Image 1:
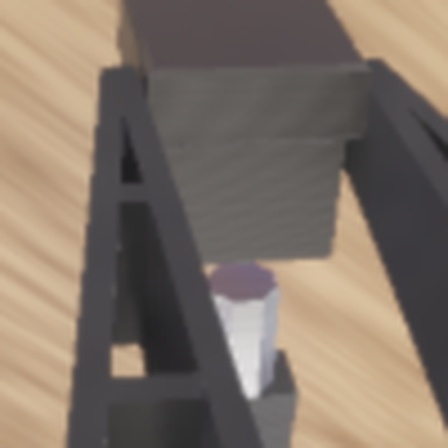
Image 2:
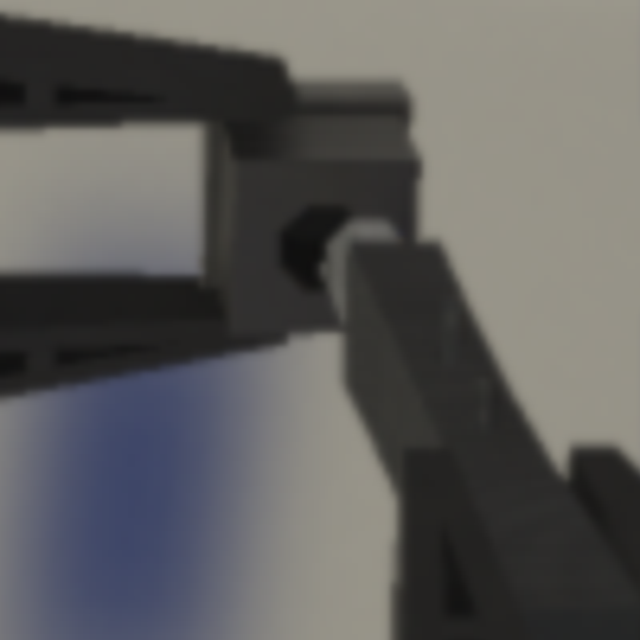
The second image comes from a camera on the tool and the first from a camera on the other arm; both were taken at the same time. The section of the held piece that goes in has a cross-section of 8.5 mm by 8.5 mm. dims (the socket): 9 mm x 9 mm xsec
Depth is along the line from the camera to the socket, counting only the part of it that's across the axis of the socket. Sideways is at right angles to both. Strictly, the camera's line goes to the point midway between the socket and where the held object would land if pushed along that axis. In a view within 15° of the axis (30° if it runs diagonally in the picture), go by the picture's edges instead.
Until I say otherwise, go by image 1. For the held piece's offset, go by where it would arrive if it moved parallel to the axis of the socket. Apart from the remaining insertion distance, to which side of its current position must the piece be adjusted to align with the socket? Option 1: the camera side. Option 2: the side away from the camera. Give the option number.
1
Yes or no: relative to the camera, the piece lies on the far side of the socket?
Yes
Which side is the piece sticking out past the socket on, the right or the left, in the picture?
right
